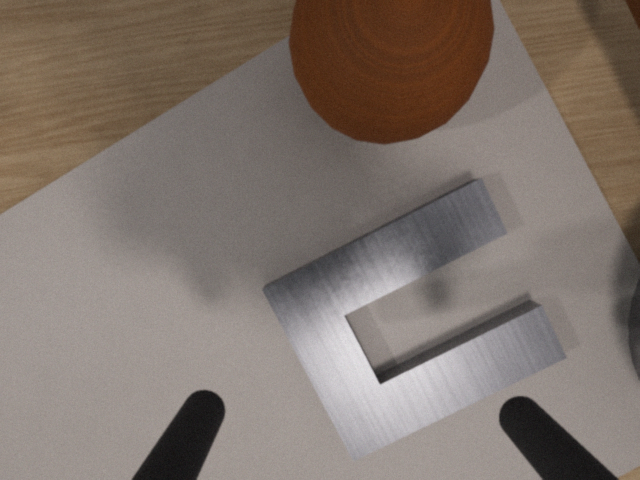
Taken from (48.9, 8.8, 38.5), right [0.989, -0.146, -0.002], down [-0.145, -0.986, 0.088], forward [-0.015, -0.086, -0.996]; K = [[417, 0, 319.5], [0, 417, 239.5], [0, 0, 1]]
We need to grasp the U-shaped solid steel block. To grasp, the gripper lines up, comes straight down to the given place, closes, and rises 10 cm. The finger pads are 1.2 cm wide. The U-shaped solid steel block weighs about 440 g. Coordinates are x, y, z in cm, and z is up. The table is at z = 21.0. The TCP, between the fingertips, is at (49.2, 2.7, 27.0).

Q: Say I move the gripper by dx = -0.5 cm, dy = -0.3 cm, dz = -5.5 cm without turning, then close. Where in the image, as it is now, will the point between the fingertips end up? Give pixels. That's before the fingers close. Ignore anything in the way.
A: (337, 355)

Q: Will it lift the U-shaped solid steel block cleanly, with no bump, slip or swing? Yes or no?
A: No
